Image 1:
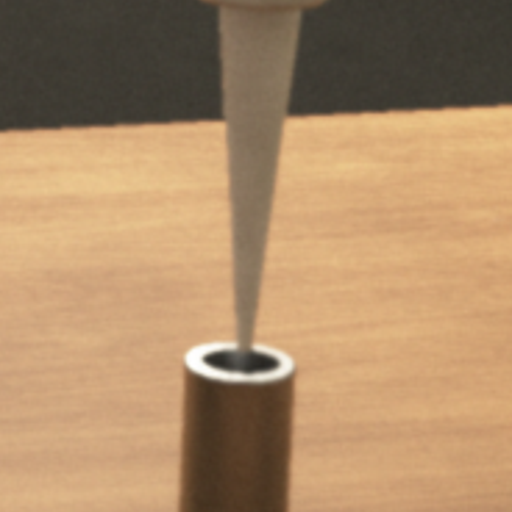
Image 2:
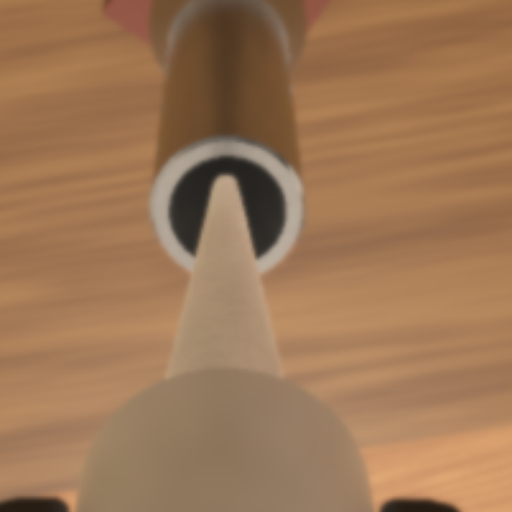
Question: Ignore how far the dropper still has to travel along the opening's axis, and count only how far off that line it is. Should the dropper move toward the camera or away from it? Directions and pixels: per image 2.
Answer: away
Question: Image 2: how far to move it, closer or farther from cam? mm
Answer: farther, 4 mm
